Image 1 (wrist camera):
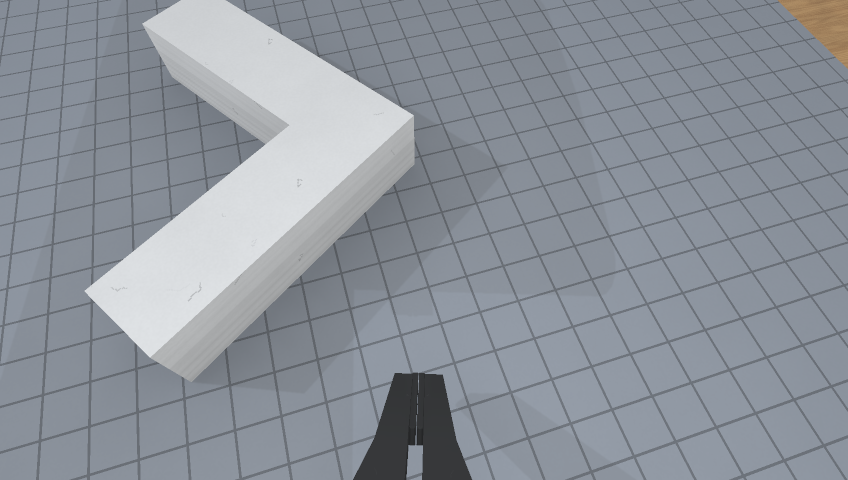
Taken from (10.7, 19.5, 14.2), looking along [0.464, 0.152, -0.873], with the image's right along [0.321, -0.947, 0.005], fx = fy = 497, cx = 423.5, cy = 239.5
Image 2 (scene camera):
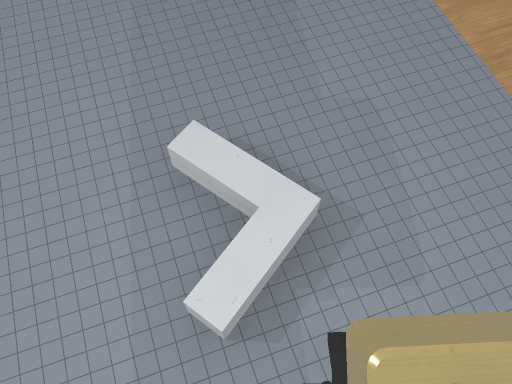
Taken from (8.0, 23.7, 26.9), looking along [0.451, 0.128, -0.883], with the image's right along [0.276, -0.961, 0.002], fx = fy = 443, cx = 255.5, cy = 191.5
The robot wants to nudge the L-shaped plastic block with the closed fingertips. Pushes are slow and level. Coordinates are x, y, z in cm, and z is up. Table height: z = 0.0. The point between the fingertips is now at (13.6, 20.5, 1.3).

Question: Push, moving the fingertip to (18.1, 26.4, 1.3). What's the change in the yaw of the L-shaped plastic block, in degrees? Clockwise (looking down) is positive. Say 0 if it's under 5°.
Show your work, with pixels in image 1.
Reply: The push goes from (418, 380) to (289, 183).
In image 1, it goes mostly up.
The center of mass is at (265, 150).
The push's line passes through the center of mass.
Pushing up, through the center of mass, slides it with almost no turn.
Answer: 0

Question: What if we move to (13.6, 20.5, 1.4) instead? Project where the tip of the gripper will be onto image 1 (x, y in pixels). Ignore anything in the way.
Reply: (418, 379)
